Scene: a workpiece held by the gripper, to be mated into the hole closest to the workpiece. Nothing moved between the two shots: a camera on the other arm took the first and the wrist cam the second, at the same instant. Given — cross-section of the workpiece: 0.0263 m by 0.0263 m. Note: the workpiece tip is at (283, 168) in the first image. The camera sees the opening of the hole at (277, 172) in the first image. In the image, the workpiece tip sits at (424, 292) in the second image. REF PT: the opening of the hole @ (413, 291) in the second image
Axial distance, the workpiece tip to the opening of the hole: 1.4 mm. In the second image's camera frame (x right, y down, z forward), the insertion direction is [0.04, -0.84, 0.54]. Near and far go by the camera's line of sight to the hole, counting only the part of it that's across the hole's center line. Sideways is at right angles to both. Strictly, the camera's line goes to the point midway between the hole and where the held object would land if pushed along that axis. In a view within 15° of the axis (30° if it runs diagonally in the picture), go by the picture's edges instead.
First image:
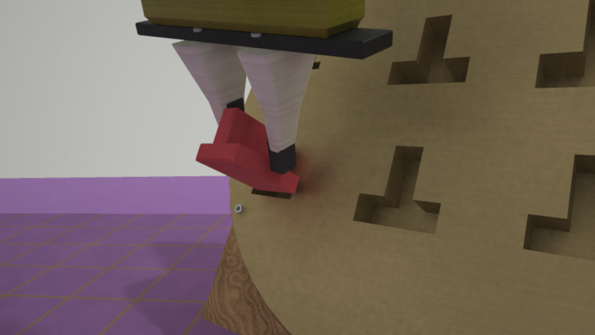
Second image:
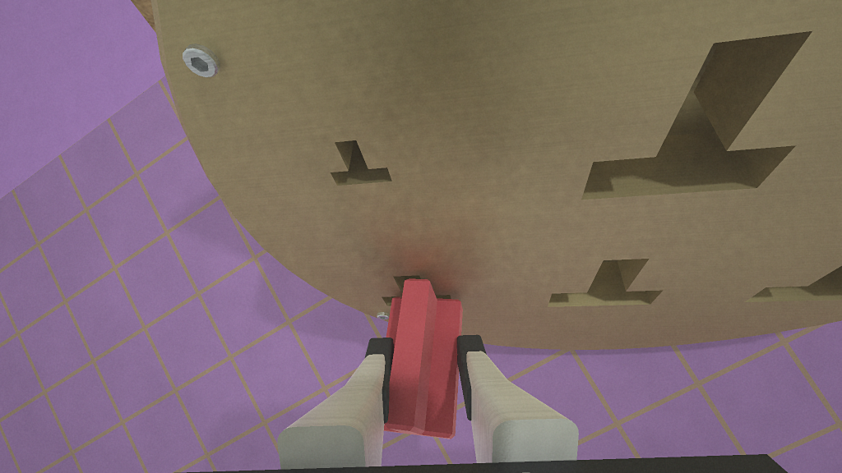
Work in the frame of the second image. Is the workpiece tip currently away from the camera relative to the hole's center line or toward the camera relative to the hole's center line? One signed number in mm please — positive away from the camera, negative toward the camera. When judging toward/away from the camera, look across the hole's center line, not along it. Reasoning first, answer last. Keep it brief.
The second image: leading end at (424, 292), hole at (413, 291)
The first image: leading end at (283, 168), hole at (277, 172)
Let g be the gap along the axis, d the offset away from the second image's camera, and s the offset to the right in the second image
s ≈ 4.1 mm
In the second image it looks 0.1 mm out along the axis: 0.92 g + 0.4 d - 0.01 s = 0.1
In the first image it looks -3.6 mm across the axis (down is positive): 0.99 d - 0.16 s = -3.6
Solving: g = 1.4 mm, d = -3.0 mm
Answer: -3.0
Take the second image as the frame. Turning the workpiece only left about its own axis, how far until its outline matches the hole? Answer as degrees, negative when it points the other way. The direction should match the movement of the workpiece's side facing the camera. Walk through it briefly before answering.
Across its leading end, its midline runs from (393, 291) to (456, 293)
Matched to the hole, that would run from (392, 291) to (456, 293)
So it's rolled about 1° left
Answer: -1
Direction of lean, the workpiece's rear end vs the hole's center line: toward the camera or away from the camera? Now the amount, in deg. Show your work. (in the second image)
If it were straight, the workpiece would be seen about 67° from end-on
It's seen about 69° from end-on
Its rear end leans 69 - 67 = 2° away from the camera, so its leading end points toward the camera
Answer: away, 2°
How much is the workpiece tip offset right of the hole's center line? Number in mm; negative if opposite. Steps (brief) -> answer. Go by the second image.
Leading end at (424, 292), hole at (413, 291)
Gap along the axis ≈ 1.4 mm
Pushed straight in, it lands at (424, 288)
Its miss has a component of 10.9 px right
Scale that way ≈ 2.68 px/mm
Offset = 10.9 / 2.68 = 4.1 mm
Answer: 4.1
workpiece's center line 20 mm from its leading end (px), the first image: (258, 154)
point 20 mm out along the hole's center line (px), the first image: (254, 158)
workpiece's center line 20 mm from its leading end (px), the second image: (417, 347)
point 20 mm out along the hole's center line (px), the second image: (410, 344)
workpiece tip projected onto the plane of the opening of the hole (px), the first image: (285, 169)
